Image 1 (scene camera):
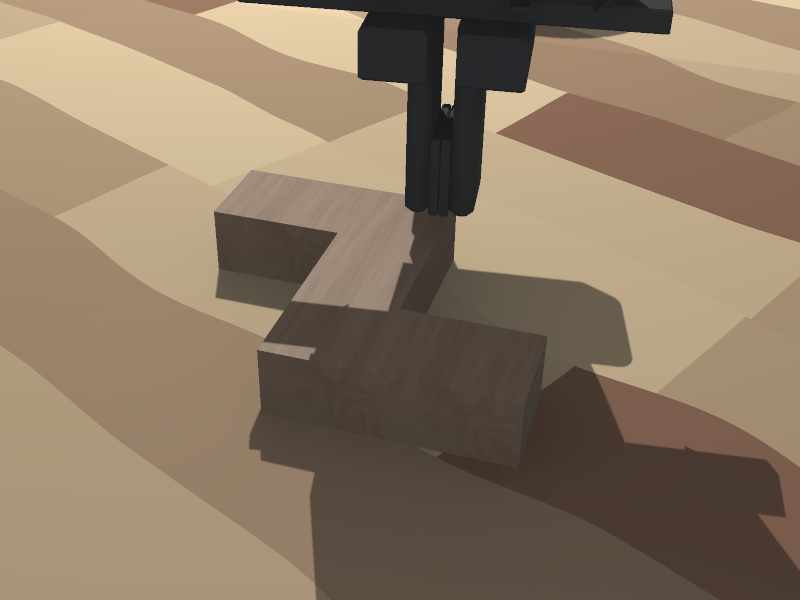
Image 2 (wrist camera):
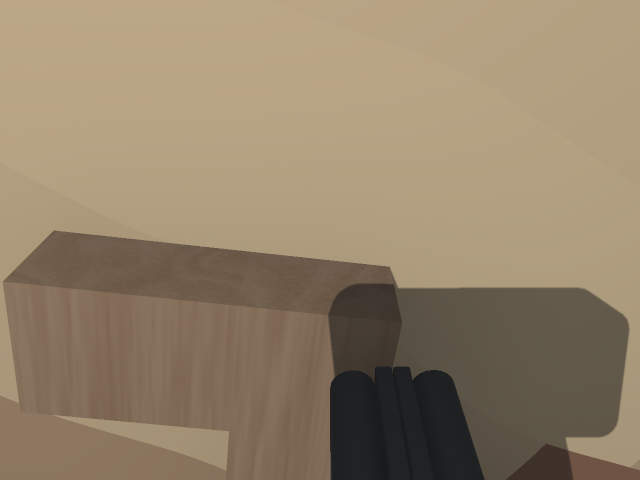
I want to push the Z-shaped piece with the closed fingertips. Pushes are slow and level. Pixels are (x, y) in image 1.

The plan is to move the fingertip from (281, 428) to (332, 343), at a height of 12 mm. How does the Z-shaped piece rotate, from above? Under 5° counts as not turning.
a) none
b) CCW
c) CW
a
